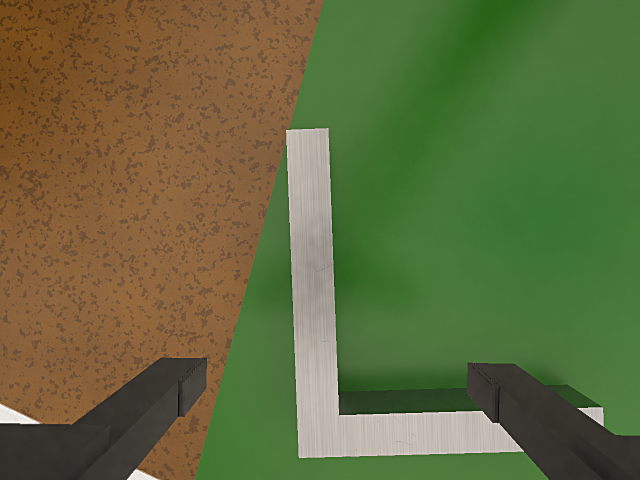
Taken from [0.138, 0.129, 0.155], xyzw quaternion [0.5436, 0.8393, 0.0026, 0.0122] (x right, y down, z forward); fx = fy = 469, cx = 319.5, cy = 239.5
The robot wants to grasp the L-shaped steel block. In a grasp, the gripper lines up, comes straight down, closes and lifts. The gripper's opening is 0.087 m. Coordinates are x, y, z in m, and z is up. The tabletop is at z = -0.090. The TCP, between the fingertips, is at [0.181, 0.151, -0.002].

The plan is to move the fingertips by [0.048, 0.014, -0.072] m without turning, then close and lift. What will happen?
A finger hits the L-shaped steel block on the way in.

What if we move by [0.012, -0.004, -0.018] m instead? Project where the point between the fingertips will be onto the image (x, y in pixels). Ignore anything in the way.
[312, 384]

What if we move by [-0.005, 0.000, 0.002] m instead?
[342, 363]

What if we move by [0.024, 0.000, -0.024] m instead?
[310, 411]

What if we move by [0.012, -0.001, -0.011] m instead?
[319, 395]

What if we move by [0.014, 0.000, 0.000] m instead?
[319, 412]

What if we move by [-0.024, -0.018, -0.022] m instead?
[317, 281]

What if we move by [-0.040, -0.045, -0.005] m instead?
[265, 212]

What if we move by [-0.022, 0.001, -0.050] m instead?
[355, 296]
